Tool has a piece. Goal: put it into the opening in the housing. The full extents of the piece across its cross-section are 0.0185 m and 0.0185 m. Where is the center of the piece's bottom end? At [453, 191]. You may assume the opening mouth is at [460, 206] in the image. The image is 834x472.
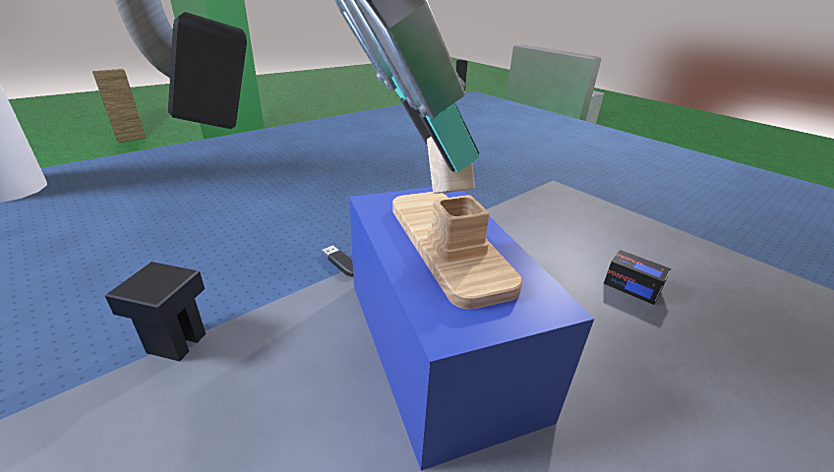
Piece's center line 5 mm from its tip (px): [452, 182]
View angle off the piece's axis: 89.6°
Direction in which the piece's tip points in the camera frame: [0.12, 0.99, 0.10]
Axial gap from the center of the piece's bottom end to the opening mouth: 0.009 m
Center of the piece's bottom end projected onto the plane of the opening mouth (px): [452, 207]
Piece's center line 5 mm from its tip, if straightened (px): [454, 183]

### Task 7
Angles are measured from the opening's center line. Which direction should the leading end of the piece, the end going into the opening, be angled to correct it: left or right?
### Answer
left

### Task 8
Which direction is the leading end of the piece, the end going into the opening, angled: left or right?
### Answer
right

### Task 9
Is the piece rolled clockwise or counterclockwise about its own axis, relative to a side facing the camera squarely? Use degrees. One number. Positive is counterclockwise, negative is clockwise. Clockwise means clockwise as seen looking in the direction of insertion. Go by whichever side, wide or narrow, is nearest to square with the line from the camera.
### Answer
24.0

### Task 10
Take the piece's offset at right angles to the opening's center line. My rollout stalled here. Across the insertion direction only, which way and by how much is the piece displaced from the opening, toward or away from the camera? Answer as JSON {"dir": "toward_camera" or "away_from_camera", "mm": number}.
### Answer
{"dir": "toward_camera", "mm": 2}

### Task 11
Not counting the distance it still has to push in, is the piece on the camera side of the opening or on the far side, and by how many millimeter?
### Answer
On the camera side, 2 mm.

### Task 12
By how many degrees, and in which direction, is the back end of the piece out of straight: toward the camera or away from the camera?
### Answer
24.9°, away from the camera
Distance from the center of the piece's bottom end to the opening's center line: 0.005 m
